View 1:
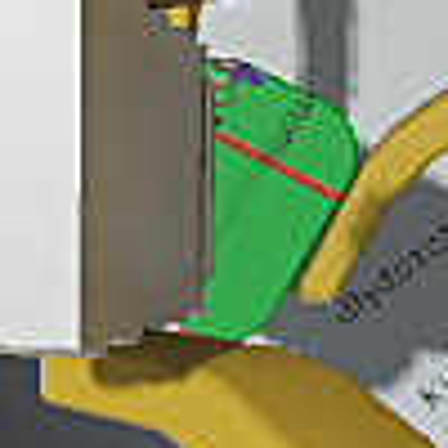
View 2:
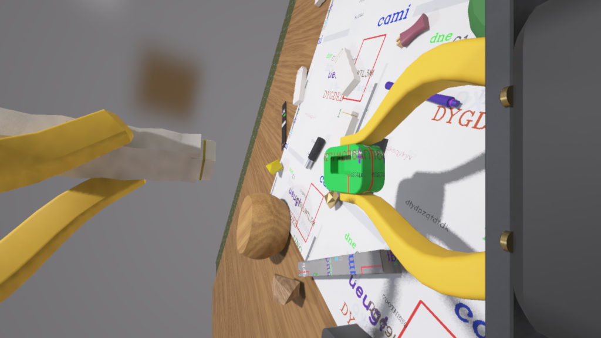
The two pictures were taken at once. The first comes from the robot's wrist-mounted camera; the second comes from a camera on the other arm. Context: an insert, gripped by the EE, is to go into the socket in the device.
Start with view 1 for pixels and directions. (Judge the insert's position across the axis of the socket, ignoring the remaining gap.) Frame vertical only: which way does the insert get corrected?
Toward the bottom
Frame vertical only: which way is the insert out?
Toward the top
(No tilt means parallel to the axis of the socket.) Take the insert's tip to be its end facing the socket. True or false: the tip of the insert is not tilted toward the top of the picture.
True
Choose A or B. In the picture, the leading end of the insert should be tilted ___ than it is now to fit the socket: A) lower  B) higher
B
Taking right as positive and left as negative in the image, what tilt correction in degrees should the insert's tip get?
-4°
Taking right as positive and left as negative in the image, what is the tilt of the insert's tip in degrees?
4°
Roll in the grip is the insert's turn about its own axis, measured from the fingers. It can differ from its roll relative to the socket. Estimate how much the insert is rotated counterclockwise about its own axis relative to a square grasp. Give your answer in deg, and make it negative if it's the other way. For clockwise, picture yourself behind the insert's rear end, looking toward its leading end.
0
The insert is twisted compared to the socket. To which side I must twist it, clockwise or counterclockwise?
Clockwise
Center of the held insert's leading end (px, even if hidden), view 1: (166, 181)
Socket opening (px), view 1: (205, 191)
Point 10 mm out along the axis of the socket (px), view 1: (200, 192)
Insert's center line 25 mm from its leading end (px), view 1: (122, 173)
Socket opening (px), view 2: (340, 164)
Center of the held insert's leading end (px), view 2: (213, 161)
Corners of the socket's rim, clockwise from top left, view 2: (330, 156), (351, 154), (351, 174), (330, 173)
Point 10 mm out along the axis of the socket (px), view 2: (325, 164)
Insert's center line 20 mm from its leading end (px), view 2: (159, 157)
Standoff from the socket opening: 69.1 mm
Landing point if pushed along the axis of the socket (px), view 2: (341, 163)
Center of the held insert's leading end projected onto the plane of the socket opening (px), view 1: (206, 178)
